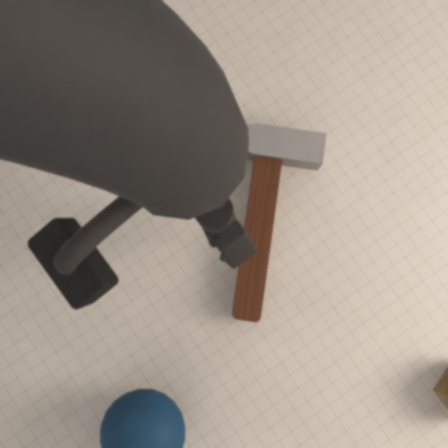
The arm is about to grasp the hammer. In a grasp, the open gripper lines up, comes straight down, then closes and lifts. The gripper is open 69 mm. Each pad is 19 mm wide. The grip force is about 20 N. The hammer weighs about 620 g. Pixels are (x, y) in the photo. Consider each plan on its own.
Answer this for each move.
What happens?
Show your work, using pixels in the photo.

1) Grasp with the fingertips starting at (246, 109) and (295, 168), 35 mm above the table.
Way in: clear.
Between the pads: nothing. They close 6 mm short of it.
Answer: The fingers miss it, and close on air.

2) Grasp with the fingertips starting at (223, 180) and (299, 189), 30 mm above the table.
Way in: clear.
Between the pads: nothing. They close 9 mm short of it.
Answer: The fingers miss it, and close on air.
